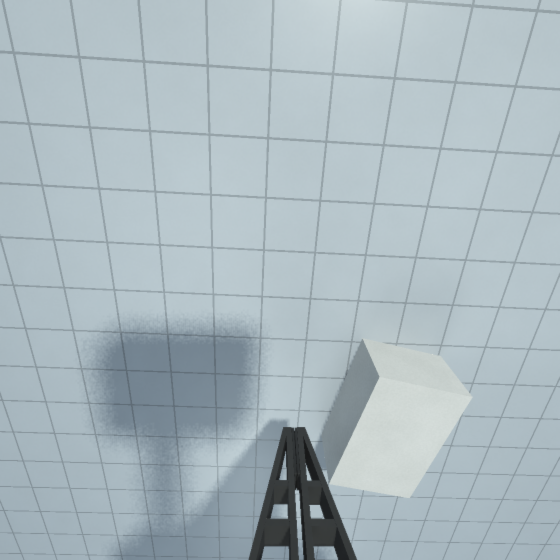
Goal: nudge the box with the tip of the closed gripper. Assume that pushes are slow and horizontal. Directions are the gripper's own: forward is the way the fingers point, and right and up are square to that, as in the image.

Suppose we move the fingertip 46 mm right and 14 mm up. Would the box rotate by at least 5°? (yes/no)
yes
